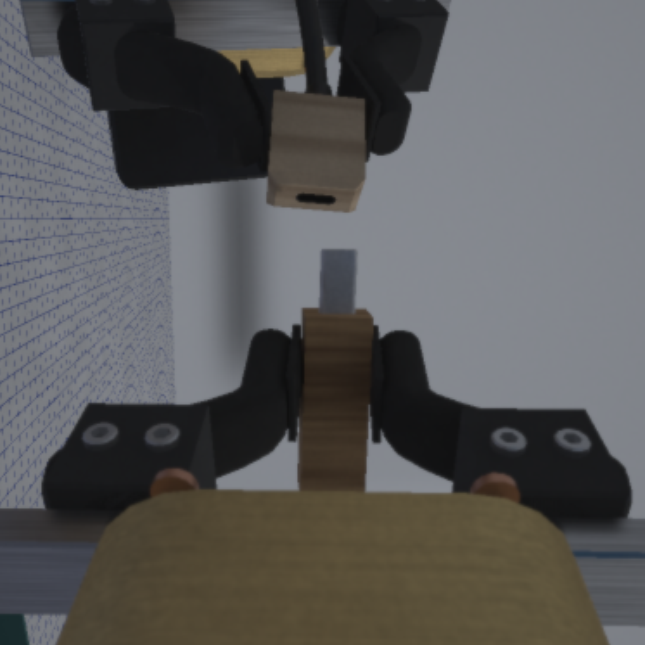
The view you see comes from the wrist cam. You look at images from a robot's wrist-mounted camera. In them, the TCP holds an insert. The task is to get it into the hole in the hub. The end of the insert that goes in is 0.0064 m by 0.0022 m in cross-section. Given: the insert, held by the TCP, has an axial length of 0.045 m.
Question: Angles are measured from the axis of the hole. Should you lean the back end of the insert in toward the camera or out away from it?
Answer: toward

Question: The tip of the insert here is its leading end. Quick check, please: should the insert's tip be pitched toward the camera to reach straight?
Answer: No

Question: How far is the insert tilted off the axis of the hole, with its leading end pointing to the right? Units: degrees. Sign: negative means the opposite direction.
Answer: 1

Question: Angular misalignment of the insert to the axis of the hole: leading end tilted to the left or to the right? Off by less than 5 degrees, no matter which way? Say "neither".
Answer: neither

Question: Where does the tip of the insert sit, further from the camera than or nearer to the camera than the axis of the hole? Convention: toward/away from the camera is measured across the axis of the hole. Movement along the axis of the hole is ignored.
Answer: Further

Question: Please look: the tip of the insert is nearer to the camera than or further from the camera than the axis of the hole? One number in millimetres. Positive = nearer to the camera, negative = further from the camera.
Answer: -1.1

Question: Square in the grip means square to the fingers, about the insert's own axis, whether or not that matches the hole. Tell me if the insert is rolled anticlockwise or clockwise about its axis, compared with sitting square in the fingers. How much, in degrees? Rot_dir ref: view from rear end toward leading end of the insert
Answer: 7 degrees clockwise
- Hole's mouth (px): (315, 198)
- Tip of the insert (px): (339, 249)
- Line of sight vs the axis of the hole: 57 degrees
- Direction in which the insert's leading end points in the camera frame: [0.03, -0.98, -0.20]
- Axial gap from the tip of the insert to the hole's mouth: 9.5 mm
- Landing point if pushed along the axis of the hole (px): (339, 202)
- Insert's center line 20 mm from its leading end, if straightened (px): (338, 359)
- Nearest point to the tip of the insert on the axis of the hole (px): (314, 246)
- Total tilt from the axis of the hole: 35 degrees
